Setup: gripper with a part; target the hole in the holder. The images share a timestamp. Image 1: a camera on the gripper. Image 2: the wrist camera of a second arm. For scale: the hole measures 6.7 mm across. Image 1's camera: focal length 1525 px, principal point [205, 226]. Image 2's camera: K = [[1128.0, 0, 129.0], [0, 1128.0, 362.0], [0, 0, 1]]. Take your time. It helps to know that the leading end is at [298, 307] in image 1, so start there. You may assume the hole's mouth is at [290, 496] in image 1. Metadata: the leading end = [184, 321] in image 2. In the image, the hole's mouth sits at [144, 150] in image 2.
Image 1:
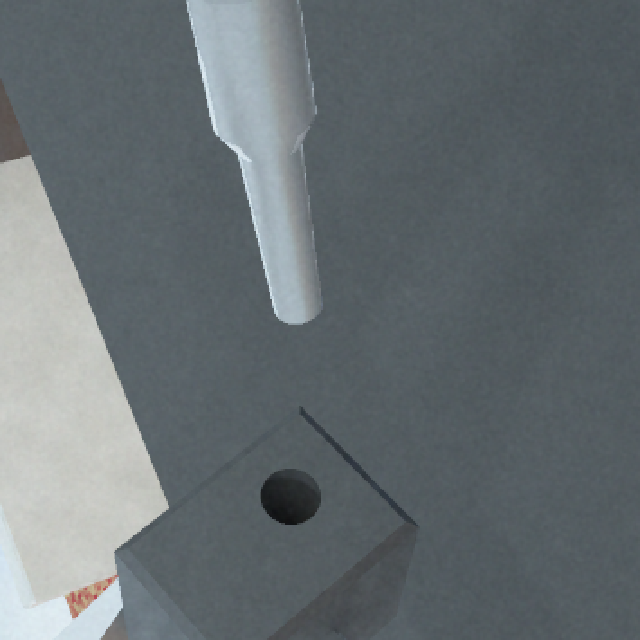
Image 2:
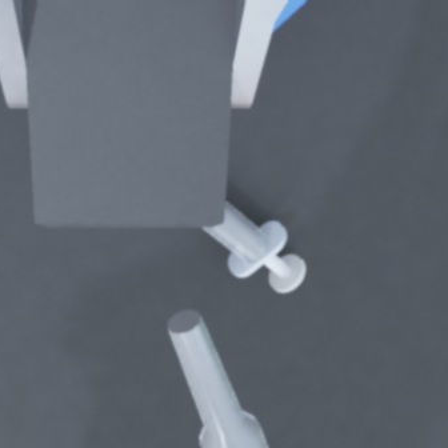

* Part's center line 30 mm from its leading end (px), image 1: [252, 49]
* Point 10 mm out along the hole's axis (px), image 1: [294, 457]
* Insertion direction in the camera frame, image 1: [0.01, 0.56, 0.83]
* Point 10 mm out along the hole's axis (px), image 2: [143, 224]
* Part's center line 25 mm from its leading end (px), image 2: [233, 443]
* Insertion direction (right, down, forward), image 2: [0.00, -0.79, -0.61]
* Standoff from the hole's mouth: 28 mm
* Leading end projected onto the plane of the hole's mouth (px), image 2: [191, 131]
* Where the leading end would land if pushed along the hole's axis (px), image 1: [289, 434]
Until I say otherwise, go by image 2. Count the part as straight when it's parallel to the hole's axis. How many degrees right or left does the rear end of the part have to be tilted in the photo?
19° left.
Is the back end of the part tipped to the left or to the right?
right
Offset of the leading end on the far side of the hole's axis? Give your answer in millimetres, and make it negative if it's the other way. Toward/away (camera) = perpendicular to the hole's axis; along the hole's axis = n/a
5
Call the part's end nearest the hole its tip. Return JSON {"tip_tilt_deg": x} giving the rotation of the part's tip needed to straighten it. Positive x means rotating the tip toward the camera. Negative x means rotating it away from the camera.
{"tip_tilt_deg": -5}
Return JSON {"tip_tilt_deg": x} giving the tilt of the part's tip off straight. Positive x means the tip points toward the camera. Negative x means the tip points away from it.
{"tip_tilt_deg": 5}
